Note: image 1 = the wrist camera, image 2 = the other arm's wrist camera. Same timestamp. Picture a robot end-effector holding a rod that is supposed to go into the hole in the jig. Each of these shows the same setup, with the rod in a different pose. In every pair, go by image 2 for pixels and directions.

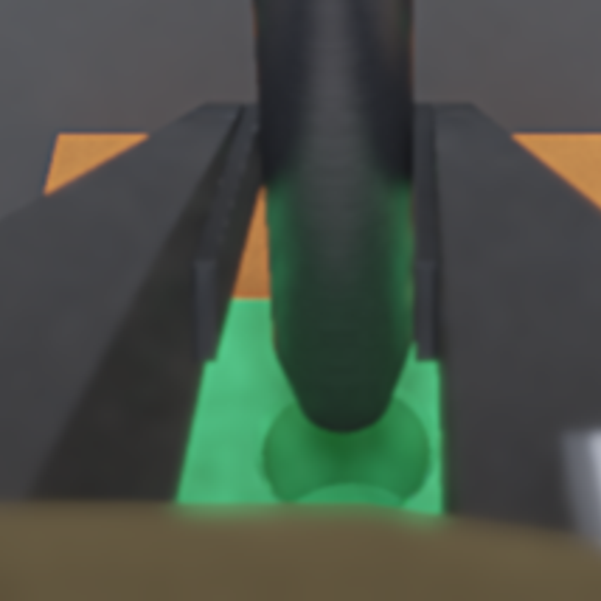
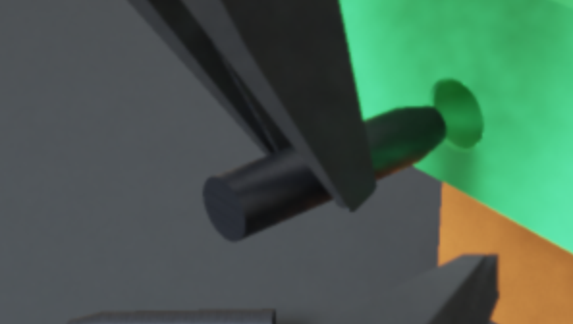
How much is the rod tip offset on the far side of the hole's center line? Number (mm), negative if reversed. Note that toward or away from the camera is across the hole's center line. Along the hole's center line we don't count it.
0.0

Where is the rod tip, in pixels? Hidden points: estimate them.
(432, 124)

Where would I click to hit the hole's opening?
(455, 115)

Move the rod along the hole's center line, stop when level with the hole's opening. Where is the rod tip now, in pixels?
(455, 115)

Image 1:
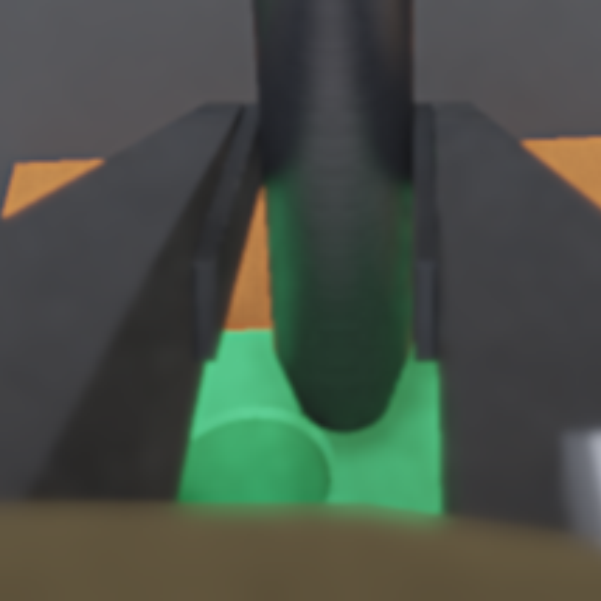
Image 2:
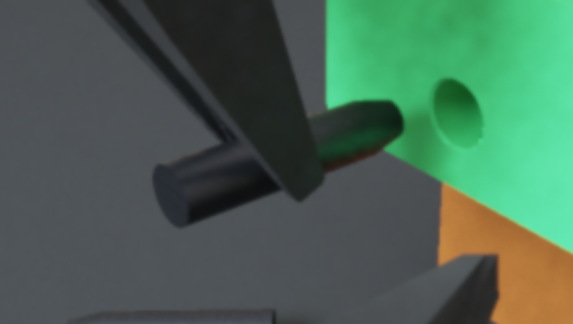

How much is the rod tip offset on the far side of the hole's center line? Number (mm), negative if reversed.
+8.5

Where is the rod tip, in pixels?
(391, 118)

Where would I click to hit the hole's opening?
(455, 115)

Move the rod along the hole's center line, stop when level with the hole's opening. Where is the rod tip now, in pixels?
(424, 105)

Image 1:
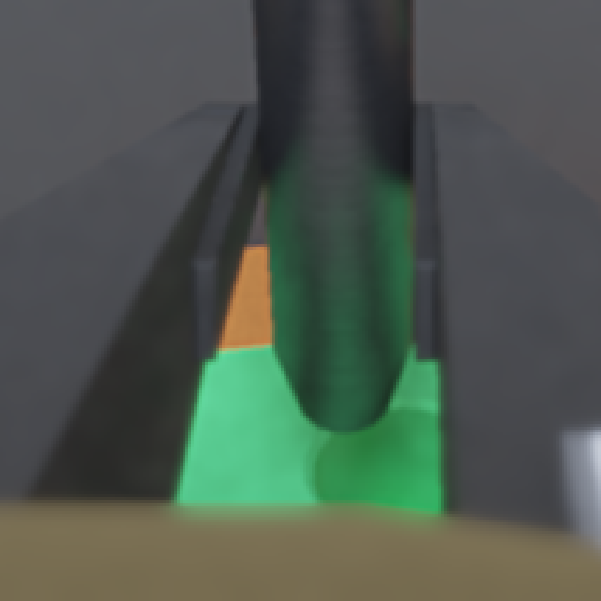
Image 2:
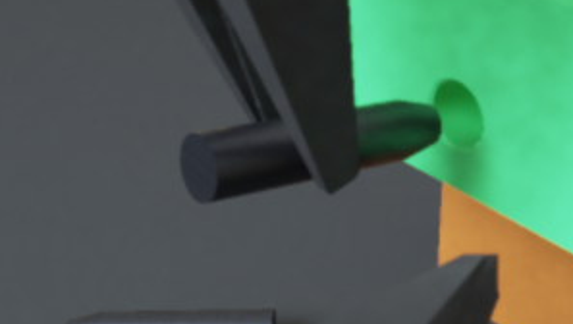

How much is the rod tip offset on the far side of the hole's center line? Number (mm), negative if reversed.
-4.4

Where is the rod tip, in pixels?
(428, 124)

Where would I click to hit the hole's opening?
(455, 115)

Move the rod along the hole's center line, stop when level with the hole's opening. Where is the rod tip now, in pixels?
(467, 108)
